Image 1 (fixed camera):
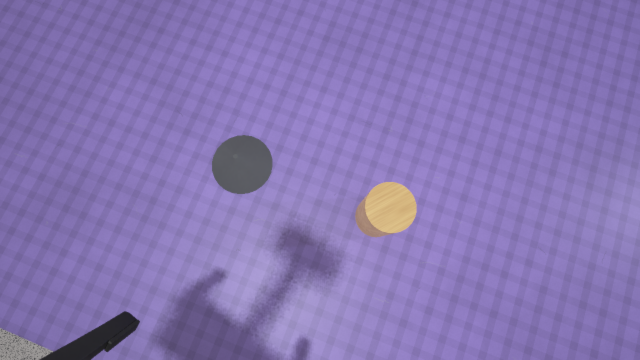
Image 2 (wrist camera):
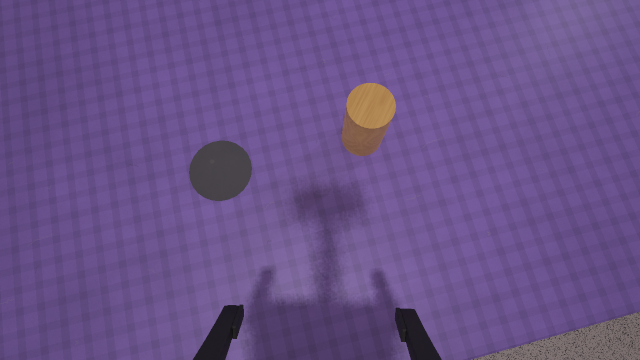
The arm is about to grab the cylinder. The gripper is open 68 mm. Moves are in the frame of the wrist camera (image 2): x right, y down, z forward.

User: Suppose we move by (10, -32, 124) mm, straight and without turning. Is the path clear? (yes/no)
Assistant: no

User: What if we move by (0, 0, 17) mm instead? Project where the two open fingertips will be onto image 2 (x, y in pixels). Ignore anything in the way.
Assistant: (250, 298) and (388, 301)

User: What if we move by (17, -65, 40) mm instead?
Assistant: (289, 168) and (411, 170)

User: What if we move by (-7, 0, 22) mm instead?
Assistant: (239, 295) and (373, 298)

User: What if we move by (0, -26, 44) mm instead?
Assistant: (259, 237) and (379, 239)
